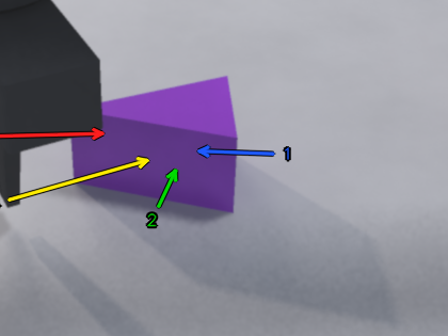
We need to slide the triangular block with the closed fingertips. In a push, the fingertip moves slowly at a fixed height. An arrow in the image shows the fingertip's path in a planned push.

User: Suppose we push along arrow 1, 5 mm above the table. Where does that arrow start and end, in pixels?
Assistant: From (272, 153) to (199, 151)

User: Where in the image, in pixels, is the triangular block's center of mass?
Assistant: (177, 144)

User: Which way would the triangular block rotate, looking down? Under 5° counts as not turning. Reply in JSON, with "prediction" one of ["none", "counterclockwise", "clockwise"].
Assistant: {"prediction": "counterclockwise"}
